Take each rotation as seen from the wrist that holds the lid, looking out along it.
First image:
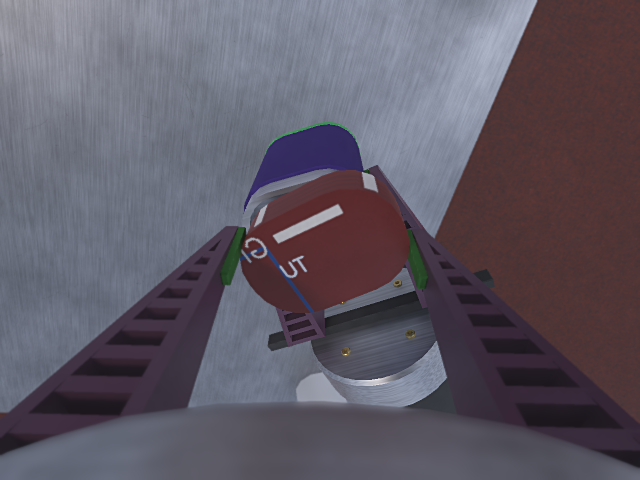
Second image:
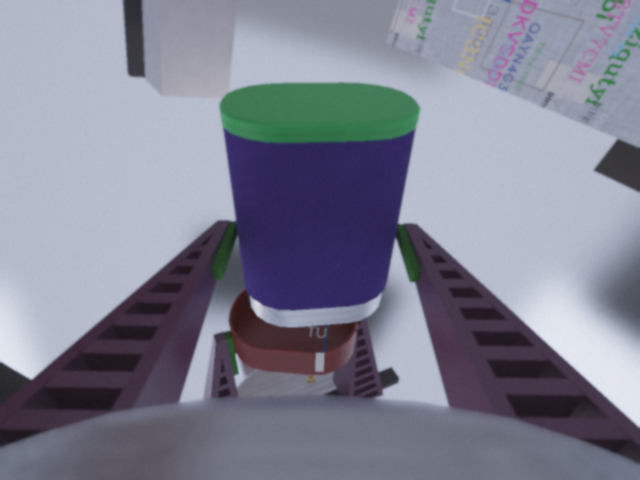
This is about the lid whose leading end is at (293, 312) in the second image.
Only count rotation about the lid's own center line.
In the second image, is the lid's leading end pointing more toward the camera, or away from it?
Toward
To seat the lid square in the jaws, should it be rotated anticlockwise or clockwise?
Clockwise
